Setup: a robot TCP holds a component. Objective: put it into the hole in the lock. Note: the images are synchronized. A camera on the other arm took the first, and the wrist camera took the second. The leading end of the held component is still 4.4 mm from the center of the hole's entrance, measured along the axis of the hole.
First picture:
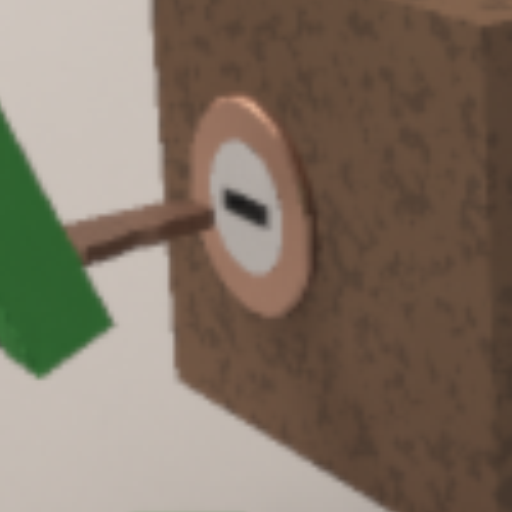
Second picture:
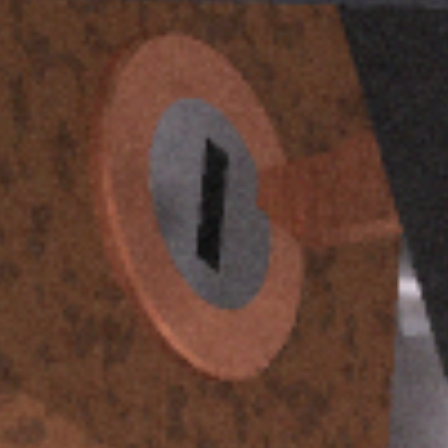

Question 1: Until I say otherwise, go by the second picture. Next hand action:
It's lined up and straight, so slide it straight in.
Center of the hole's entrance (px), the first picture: (245, 207)
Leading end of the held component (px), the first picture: (208, 215)
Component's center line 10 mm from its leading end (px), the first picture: (123, 234)
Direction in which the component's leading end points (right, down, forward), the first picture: [0.94, -0.20, 0.28]
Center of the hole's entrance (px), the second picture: (211, 204)
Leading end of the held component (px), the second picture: (265, 195)
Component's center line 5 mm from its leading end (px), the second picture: (329, 182)
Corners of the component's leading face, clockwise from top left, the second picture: (258, 171), (275, 186), (273, 219), (256, 205)
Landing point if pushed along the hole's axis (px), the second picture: (210, 206)
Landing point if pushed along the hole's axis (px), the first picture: (244, 206)

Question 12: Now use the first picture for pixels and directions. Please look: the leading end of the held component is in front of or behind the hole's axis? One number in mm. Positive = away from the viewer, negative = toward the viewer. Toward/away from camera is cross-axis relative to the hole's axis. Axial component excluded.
0

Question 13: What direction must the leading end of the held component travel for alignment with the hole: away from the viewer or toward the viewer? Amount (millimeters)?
0 mm
